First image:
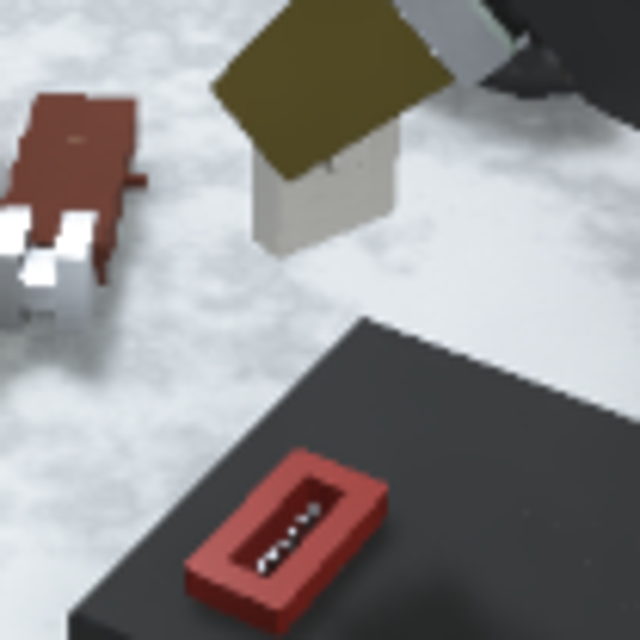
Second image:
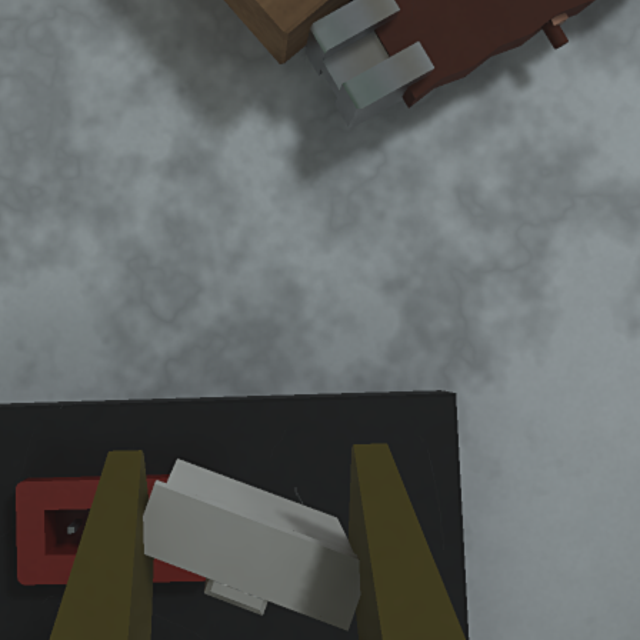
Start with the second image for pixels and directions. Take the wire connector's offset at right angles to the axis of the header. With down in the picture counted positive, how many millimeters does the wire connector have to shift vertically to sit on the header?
6 mm
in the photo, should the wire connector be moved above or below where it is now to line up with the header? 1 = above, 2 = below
2
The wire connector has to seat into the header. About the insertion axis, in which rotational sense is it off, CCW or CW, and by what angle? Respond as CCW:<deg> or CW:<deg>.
CW:22
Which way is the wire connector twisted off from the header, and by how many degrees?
Clockwise, 22°
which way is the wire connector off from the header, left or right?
right
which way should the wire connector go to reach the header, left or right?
left
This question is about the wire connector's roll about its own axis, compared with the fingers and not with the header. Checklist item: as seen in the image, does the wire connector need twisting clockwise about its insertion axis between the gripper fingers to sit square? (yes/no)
No
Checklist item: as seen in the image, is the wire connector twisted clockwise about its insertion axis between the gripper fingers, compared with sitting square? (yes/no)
Yes
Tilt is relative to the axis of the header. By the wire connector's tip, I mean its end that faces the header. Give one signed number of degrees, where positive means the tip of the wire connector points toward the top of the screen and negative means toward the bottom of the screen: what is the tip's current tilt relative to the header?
2
